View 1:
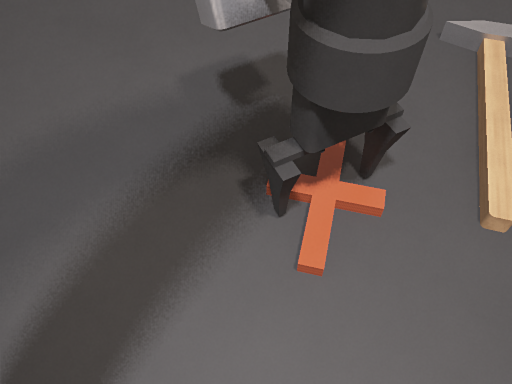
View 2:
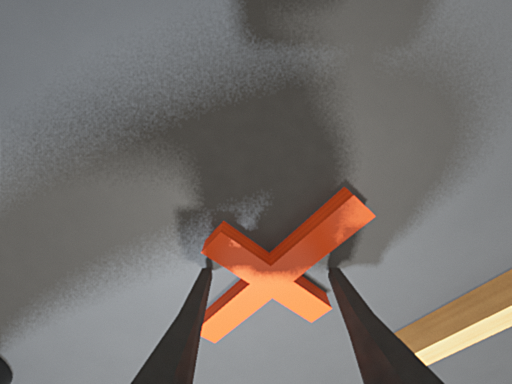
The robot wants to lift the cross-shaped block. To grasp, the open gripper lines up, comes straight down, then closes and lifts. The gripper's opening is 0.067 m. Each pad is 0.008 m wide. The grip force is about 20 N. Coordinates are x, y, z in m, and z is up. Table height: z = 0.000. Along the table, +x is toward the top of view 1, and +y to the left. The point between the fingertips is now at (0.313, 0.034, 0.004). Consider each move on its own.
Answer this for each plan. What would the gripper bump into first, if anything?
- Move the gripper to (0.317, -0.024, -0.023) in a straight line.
The table
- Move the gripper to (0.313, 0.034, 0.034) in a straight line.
Nothing
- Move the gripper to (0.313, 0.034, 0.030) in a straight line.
Nothing
